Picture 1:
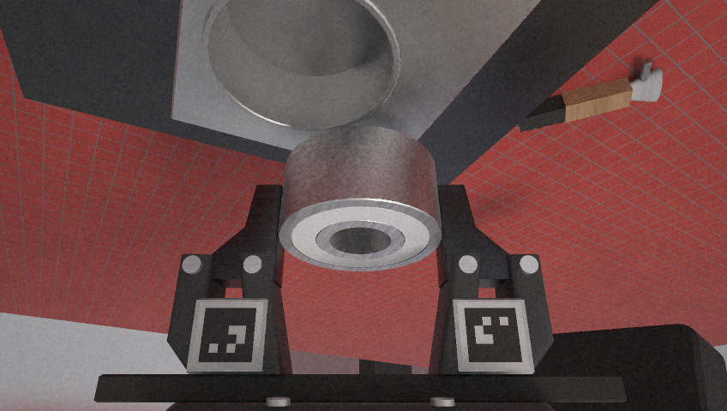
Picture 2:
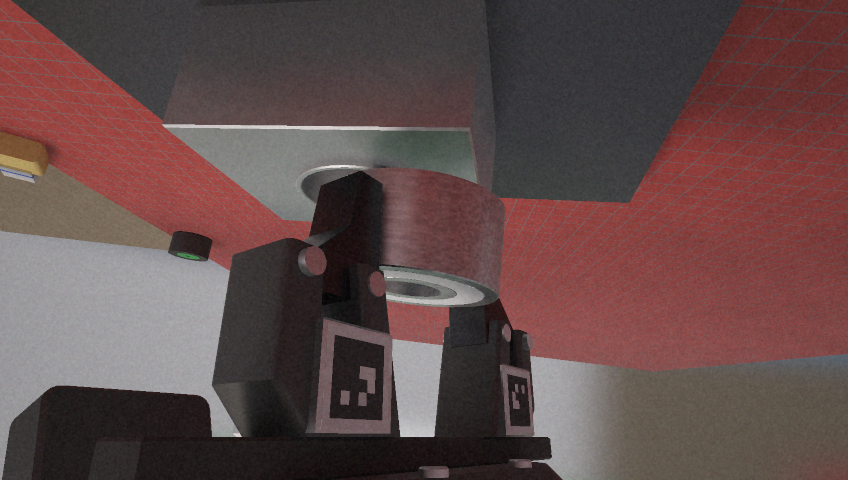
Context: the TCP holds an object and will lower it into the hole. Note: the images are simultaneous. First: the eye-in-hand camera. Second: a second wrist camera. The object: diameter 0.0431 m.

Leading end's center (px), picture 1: (360,175)
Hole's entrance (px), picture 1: (303,68)
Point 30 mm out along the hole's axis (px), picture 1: (292,169)
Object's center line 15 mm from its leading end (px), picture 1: (360,220)
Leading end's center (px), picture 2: (418,206)
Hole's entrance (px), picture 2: (371,200)
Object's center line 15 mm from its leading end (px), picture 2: (411,263)
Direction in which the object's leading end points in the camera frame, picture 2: [0.12, -0.95, 0.29]
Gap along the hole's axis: 1.1 cm
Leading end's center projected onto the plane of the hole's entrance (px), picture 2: (423,166)
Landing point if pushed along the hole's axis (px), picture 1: (360,145)
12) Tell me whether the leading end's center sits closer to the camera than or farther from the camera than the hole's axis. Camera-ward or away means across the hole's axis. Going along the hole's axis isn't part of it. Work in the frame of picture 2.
Closer
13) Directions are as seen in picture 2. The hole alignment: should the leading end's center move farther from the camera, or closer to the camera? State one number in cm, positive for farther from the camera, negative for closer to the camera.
3.0
